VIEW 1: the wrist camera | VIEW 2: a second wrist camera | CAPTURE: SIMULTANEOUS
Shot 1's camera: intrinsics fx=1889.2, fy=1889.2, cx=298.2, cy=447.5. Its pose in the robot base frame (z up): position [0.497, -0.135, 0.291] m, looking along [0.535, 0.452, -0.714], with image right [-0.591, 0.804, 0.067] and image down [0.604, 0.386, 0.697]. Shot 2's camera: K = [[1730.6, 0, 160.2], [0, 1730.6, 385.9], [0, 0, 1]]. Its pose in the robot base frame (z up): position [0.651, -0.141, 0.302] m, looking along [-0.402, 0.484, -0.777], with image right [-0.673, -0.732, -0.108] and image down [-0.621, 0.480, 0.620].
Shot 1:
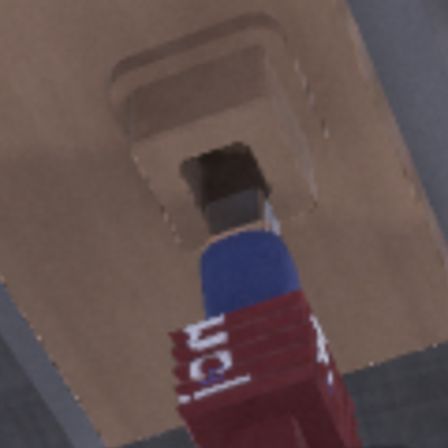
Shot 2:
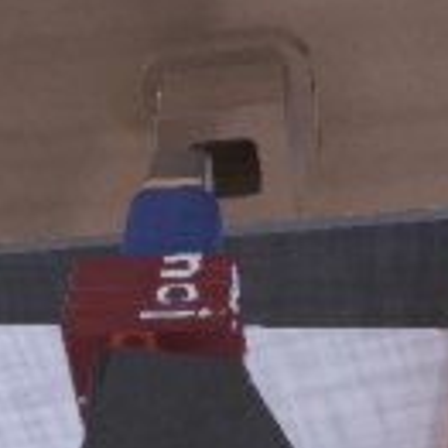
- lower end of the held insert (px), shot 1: [241, 218]
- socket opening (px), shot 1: [225, 180]
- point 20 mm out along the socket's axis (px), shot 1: [233, 310]
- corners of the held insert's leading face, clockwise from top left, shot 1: [200, 204], [260, 183], [281, 231], [223, 251]
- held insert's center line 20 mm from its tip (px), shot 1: [260, 346]
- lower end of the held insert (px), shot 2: [183, 173]
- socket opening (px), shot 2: [226, 169]
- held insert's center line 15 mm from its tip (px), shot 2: [170, 255]
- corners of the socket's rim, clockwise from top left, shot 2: [189, 143], [255, 137], [264, 195], [199, 200]
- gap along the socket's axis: 0 mm
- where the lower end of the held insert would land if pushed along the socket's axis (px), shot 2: [183, 172]
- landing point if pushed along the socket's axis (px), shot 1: [241, 216]
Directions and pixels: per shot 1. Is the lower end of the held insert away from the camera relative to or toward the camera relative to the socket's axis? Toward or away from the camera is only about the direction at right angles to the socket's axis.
away
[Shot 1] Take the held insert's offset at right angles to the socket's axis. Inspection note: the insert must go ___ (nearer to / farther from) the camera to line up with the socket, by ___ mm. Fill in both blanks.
Nearer to, 5 mm
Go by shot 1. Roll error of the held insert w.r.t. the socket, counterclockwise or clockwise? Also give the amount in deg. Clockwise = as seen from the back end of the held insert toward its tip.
clockwise, 2°
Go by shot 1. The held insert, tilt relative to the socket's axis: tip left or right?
left
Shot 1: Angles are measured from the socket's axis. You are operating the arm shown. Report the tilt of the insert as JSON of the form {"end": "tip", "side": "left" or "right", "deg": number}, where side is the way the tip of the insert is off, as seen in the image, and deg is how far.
{"end": "tip", "side": "left", "deg": 3}
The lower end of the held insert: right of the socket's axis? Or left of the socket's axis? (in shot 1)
right
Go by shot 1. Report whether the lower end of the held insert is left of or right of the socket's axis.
right
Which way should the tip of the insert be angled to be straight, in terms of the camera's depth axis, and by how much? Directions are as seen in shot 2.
Away from the camera, 3°
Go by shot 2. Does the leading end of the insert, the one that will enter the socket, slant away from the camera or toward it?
toward
